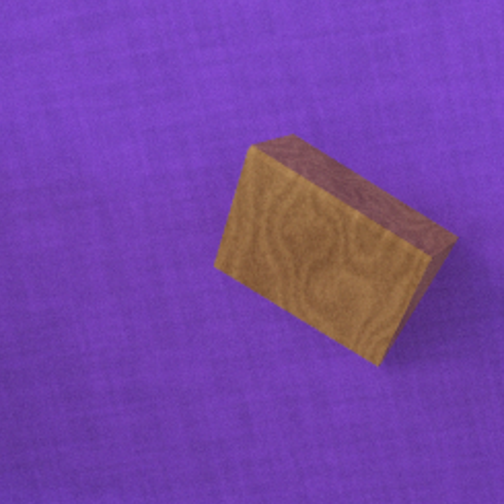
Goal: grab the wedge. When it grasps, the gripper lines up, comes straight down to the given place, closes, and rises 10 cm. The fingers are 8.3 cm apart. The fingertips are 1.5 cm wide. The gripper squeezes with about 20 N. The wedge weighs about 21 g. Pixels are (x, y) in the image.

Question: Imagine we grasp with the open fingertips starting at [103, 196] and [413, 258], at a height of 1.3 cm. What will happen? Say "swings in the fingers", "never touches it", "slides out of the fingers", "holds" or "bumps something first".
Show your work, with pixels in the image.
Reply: Way in: a finger hits the wedge at [415, 251].
Answer: bumps something first
